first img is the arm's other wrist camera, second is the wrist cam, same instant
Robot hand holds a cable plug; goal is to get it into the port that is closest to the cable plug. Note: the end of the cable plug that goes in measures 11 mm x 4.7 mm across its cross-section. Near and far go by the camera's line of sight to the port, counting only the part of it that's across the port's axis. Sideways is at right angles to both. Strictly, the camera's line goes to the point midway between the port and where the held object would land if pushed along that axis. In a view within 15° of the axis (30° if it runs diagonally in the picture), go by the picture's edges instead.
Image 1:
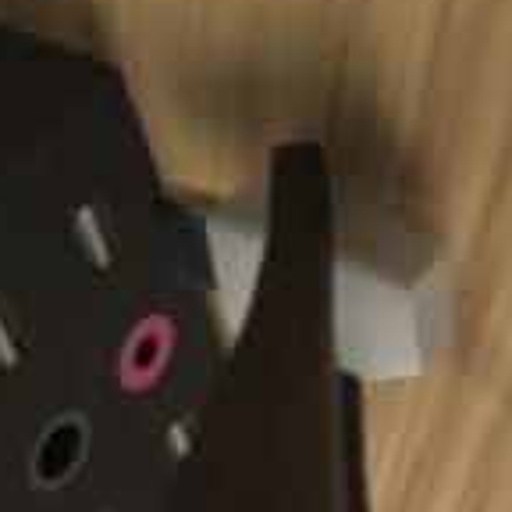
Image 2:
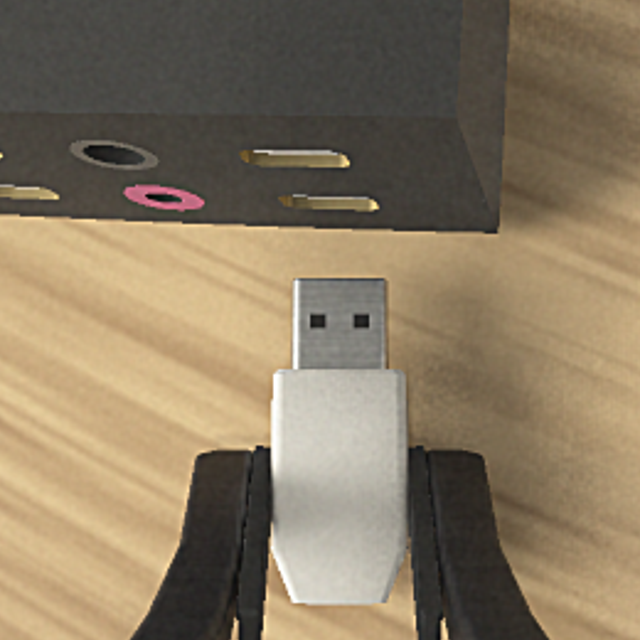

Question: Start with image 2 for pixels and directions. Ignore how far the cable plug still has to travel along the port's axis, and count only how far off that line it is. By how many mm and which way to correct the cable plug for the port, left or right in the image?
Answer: 2.1 mm left
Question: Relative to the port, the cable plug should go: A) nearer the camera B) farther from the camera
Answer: A
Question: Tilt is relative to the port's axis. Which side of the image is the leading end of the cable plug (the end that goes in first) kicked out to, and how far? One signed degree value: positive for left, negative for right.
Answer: 5°
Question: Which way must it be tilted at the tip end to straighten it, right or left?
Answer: right
